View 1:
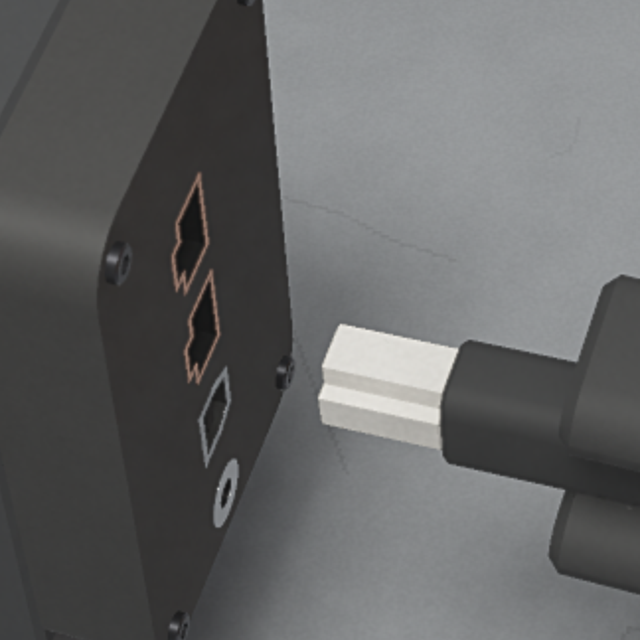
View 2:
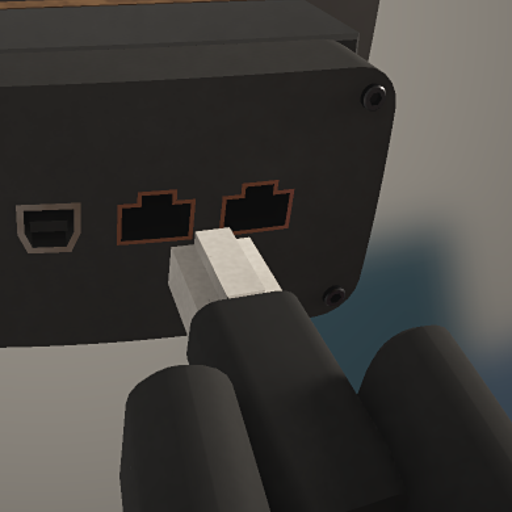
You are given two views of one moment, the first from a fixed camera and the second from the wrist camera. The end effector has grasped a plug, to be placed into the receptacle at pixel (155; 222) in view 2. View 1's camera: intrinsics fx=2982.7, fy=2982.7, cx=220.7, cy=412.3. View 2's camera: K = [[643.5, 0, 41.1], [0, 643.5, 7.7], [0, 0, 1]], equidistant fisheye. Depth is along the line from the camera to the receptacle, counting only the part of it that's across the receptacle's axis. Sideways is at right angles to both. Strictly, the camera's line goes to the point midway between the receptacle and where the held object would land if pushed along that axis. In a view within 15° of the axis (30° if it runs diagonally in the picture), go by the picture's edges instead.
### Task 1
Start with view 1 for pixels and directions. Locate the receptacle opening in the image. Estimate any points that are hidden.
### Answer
x=204, y=327
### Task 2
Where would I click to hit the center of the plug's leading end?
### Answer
x=333, y=374
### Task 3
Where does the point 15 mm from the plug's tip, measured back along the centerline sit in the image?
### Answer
x=454, y=400
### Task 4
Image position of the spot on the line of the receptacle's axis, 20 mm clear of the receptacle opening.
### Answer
x=359, y=364
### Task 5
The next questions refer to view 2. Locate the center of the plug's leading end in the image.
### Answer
x=208, y=259
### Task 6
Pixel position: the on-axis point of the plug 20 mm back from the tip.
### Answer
x=254, y=353
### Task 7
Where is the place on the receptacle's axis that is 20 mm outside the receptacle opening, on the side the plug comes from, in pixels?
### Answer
x=180, y=295
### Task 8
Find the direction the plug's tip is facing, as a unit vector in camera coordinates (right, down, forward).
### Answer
[-0.06, -0.24, 0.97]
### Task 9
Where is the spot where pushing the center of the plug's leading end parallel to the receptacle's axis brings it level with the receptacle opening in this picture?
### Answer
x=180, y=195
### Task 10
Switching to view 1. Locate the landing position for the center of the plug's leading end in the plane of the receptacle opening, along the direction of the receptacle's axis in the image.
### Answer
x=187, y=339
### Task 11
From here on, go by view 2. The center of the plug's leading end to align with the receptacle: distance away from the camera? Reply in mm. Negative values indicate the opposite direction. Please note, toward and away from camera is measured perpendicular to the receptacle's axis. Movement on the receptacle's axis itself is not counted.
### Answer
3
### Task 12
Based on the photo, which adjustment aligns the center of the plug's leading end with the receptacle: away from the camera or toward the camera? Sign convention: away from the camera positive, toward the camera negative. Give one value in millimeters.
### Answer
3
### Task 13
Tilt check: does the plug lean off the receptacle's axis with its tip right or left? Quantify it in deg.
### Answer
2° left
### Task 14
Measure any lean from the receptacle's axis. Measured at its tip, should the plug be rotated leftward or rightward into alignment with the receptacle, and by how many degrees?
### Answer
Rightward, 2°
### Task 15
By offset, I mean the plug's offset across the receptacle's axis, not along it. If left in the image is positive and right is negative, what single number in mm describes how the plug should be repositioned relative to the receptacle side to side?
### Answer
+6 mm
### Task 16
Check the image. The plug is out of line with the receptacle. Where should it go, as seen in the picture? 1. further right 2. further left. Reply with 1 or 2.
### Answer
2
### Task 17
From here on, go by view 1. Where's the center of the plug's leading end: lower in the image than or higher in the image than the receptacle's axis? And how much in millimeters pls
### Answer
2 mm lower
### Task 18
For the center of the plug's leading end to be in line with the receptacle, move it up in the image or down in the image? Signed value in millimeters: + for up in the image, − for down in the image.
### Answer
2
